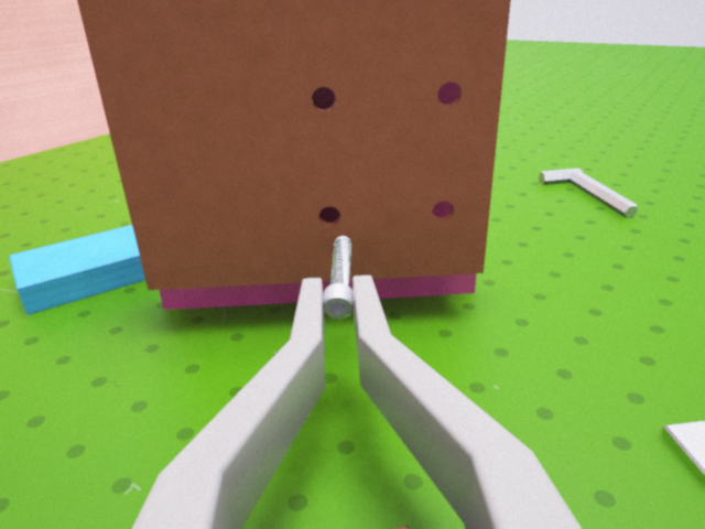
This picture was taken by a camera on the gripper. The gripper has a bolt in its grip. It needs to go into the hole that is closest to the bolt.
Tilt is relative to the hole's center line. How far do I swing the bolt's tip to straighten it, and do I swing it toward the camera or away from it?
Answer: 7°, away from the camera
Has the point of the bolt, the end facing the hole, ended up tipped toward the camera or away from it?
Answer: Toward the camera
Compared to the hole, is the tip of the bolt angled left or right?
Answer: Right.
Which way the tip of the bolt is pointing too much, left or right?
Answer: It points too much to the right.
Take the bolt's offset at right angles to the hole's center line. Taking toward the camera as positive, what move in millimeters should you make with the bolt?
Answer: 5 mm
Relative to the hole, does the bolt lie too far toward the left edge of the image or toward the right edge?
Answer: It lies too far toward the right edge.
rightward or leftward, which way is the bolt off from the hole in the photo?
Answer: rightward
